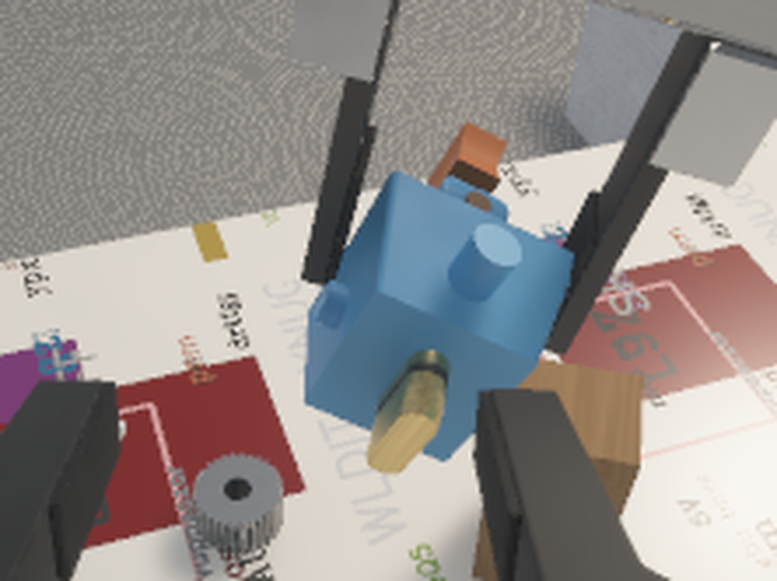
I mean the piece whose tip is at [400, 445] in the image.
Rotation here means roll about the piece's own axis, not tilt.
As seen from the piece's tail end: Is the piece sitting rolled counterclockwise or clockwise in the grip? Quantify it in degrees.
counterclockwise, 11°

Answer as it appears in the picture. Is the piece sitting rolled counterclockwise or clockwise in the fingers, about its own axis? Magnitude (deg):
clockwise, 11°
